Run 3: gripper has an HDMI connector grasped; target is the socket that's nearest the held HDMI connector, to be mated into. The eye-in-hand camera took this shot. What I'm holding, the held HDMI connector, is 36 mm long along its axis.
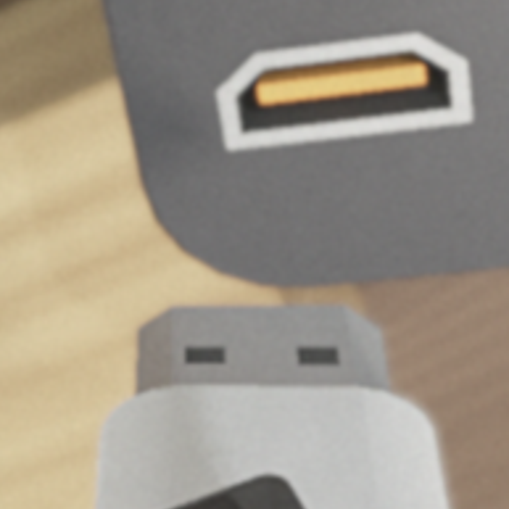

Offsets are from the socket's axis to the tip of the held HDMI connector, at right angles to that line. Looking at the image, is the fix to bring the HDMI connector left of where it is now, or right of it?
The fix is to bring it right.
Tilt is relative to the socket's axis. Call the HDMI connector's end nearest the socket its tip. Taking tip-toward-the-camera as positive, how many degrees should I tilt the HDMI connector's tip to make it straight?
-4 degrees
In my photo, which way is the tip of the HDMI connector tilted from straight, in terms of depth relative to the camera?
Toward the camera
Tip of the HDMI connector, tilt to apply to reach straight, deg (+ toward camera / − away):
-4°
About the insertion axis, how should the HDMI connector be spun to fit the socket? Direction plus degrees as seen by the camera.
CCW 8°
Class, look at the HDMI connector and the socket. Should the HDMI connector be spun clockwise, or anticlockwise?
anticlockwise
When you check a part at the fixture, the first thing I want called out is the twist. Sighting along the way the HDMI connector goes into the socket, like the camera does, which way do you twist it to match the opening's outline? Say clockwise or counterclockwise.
counterclockwise
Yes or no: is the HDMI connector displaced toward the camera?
No
